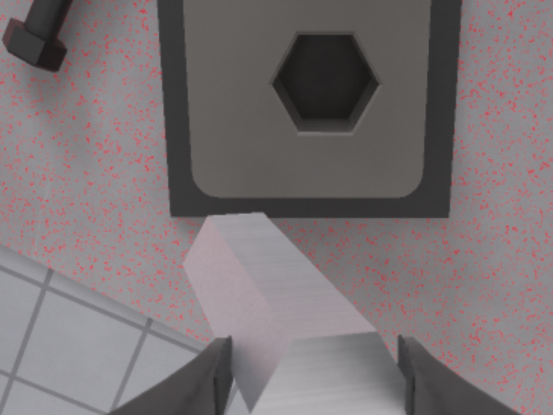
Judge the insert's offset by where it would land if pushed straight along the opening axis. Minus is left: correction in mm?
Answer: 24 mm
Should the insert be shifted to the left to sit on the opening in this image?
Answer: No
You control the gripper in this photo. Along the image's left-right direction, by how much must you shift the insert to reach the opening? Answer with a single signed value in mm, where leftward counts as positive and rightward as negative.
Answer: -24 mm
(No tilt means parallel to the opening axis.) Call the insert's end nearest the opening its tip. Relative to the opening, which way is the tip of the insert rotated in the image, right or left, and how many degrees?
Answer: Left, 16 degrees
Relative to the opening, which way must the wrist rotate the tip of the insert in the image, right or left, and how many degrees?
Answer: Right, 16 degrees
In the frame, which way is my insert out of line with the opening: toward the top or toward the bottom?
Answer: bottom
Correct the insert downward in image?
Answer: No
